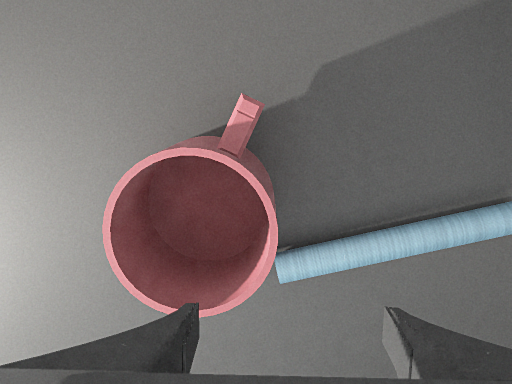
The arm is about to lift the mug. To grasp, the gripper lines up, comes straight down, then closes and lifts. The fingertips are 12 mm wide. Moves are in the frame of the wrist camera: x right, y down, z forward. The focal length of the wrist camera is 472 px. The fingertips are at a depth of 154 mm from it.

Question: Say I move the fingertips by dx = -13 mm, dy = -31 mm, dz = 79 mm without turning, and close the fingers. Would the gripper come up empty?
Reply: No

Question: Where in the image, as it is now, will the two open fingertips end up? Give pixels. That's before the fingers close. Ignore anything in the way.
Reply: [192, 213] and [314, 215]

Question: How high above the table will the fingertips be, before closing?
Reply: 56 mm
